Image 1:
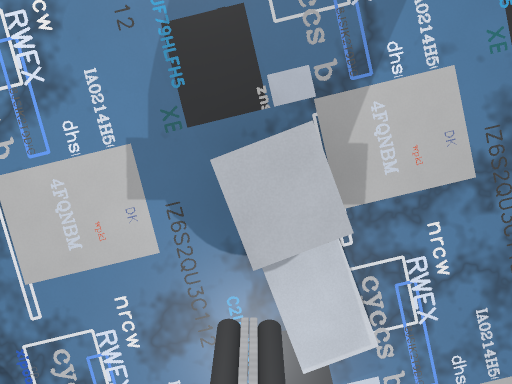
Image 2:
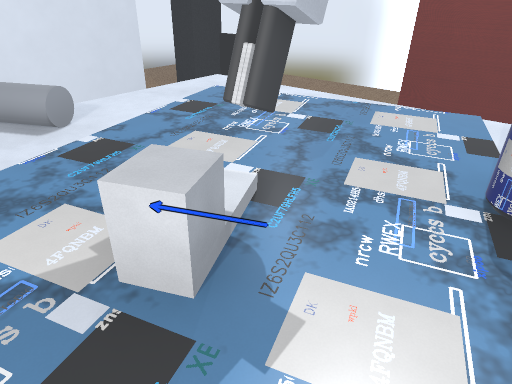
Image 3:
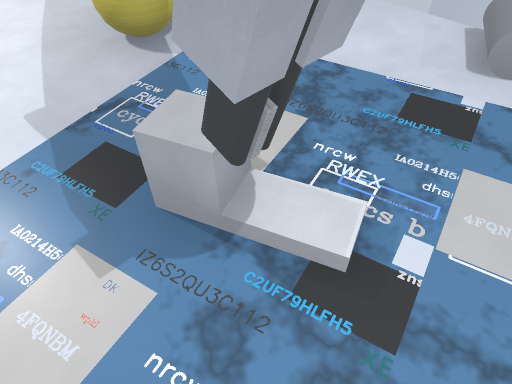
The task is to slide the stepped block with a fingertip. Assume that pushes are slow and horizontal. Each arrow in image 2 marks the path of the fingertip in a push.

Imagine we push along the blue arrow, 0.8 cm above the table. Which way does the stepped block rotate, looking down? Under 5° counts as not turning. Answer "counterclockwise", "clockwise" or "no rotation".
counterclockwise
